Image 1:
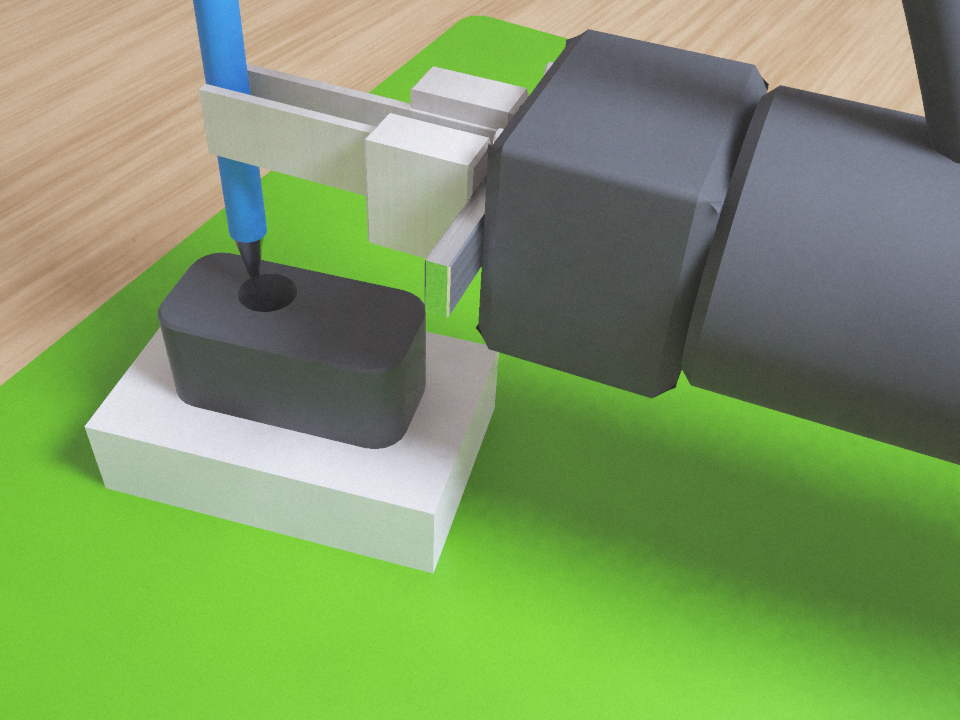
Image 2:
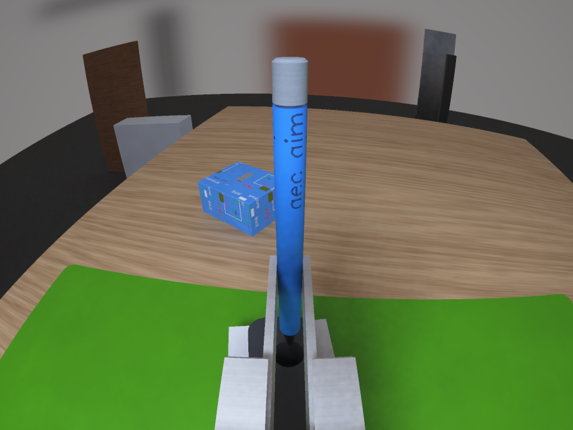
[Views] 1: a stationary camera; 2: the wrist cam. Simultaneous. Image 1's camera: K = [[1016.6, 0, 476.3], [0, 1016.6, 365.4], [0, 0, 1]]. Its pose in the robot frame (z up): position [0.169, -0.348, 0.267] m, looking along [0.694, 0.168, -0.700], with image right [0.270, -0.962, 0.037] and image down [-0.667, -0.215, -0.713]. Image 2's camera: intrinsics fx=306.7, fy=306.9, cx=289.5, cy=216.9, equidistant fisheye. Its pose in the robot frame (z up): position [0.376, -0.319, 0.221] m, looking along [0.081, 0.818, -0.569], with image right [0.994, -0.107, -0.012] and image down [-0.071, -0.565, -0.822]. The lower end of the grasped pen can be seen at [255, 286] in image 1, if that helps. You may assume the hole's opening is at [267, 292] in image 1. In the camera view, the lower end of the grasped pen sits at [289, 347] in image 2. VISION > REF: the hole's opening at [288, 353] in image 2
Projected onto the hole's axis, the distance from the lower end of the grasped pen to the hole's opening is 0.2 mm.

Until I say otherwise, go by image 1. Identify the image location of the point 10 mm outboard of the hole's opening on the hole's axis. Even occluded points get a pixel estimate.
[263, 267]

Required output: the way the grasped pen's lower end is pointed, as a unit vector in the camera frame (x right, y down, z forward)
[-0.04, 0.72, 0.69]

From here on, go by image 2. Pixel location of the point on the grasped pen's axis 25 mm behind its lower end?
[289, 322]

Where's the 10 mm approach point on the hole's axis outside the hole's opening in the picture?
[288, 344]

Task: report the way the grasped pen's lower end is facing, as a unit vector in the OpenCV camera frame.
[0.00, 0.82, 0.57]

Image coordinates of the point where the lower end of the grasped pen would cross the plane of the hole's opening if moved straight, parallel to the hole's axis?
[289, 347]

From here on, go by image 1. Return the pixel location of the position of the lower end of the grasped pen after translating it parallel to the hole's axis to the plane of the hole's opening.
[256, 287]

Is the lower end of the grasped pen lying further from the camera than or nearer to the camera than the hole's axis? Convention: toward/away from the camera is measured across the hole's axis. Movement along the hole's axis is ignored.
further

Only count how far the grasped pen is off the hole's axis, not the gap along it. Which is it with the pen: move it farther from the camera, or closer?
Move it closer to the camera, 3 mm.

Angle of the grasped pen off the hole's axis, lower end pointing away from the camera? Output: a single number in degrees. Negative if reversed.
-1

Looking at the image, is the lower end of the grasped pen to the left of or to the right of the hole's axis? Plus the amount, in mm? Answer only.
3 mm left

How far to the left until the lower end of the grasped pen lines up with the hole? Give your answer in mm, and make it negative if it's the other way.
-3
